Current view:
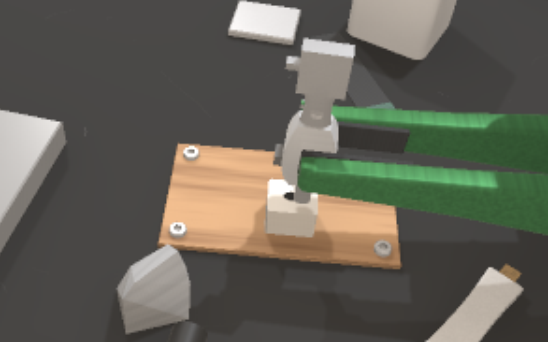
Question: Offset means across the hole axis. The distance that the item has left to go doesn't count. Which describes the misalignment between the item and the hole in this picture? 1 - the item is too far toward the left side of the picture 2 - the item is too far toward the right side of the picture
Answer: 2
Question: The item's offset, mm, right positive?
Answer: 3 mm
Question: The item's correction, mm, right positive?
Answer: -3 mm
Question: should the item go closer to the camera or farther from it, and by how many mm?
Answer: farther from the camera, 3 mm
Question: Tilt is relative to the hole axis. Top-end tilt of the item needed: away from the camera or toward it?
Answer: The top end needs tilting 2° away from the camera.
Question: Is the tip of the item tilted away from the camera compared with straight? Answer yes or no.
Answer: yes
